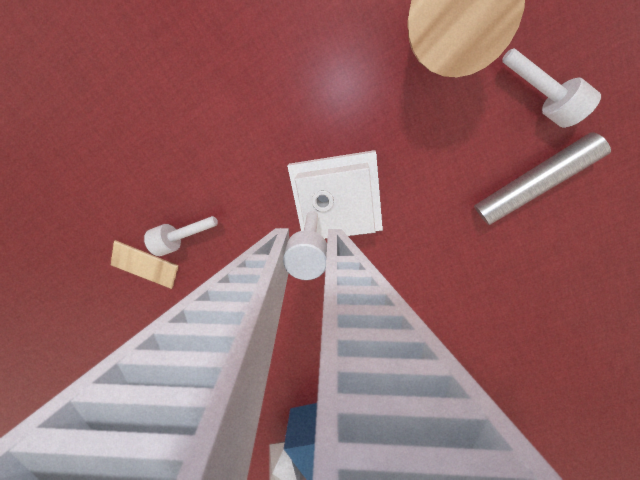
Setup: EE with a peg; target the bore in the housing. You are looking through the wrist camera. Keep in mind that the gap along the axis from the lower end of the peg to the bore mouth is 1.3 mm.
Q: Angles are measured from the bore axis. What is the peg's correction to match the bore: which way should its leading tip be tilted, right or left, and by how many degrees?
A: Right, 2 degrees
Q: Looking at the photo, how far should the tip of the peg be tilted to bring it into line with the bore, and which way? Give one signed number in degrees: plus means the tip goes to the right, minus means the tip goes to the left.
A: 2°
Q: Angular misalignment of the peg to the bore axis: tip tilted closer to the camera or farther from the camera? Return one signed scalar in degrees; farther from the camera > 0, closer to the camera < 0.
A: -4
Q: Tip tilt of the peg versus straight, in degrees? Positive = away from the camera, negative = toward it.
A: -4°
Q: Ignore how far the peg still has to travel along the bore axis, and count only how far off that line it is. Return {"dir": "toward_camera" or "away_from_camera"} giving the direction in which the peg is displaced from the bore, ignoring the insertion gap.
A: {"dir": "away_from_camera"}
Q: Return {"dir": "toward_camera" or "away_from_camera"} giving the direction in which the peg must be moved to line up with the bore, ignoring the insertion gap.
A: {"dir": "toward_camera"}
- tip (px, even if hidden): (312, 215)
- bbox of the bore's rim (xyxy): [316, 195, 329, 208]
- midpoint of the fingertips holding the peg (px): (308, 245)
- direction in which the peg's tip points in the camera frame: [0.05, -0.51, 0.86]
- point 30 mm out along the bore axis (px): (316, 231)
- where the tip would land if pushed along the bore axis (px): (312, 214)
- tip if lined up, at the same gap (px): (322, 202)
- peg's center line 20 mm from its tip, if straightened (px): (307, 235)
